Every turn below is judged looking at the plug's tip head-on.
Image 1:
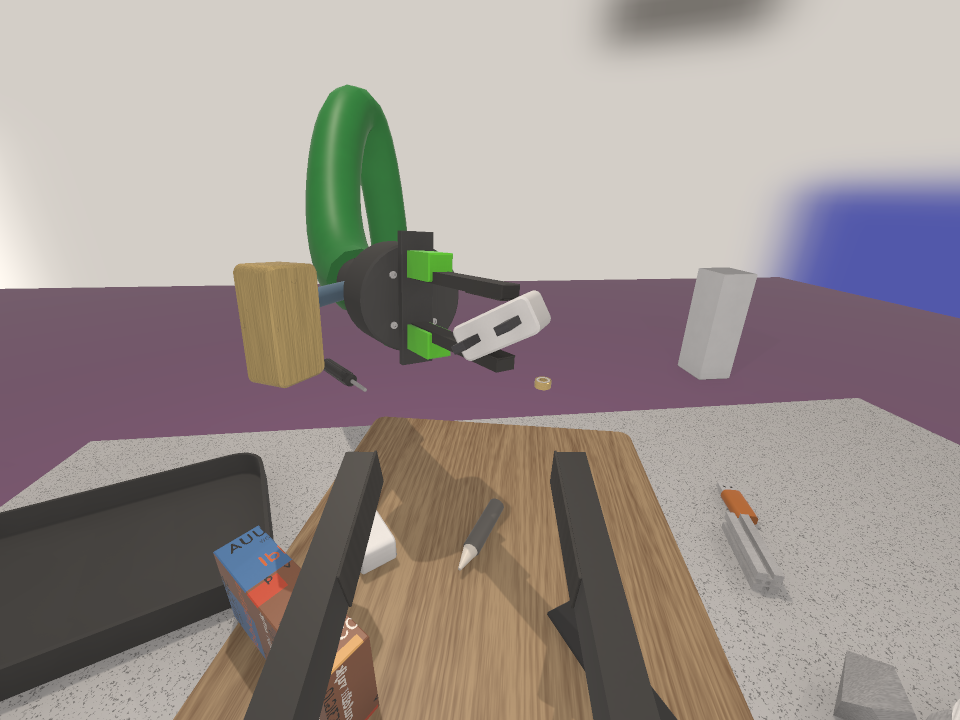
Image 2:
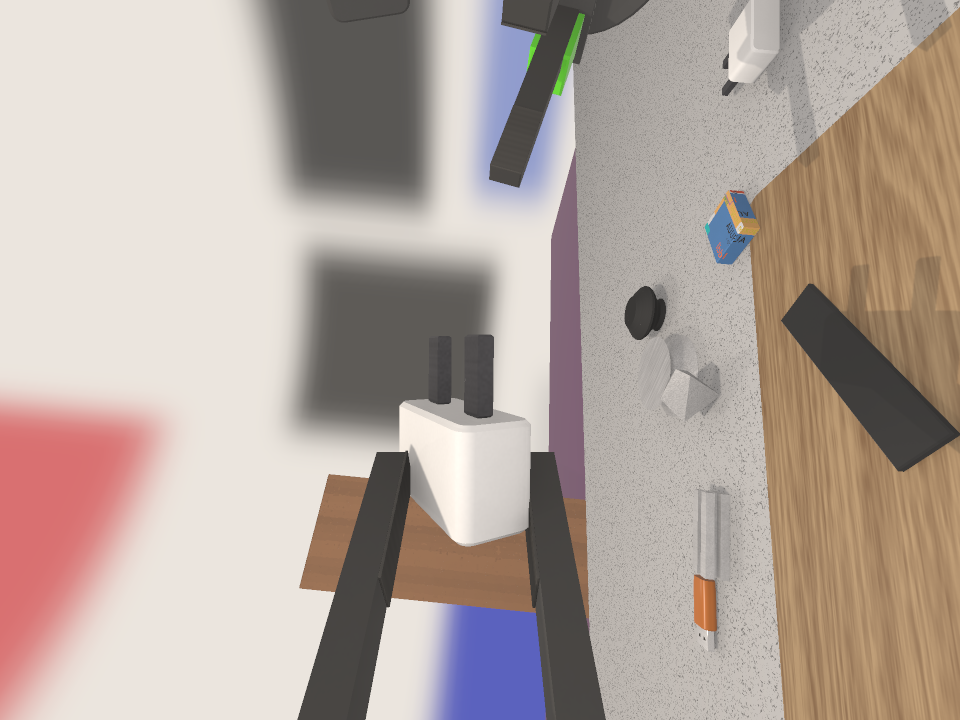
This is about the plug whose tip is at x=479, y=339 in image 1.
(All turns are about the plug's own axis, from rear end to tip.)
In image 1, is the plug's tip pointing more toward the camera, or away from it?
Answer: Toward

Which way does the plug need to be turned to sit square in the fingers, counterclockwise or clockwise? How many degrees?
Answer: 30 deg clockwise
